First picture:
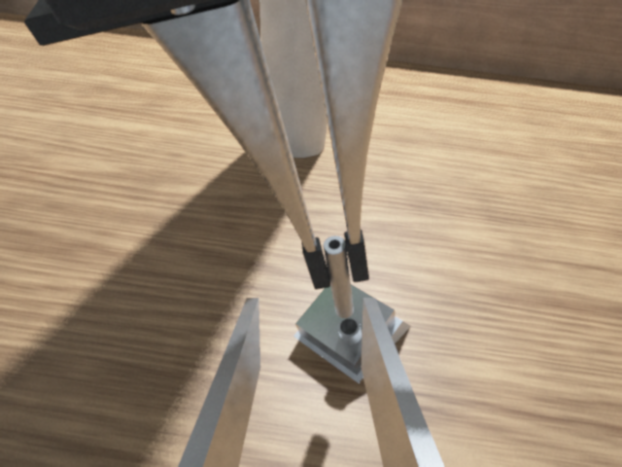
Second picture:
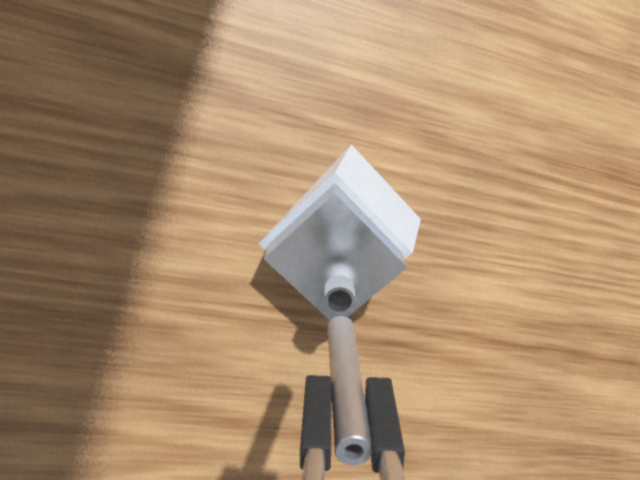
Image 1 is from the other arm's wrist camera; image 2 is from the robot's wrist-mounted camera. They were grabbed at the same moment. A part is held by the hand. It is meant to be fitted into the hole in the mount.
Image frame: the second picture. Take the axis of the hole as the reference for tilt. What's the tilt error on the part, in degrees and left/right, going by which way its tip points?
2° left
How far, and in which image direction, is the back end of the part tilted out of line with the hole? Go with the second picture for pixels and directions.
2° to the right
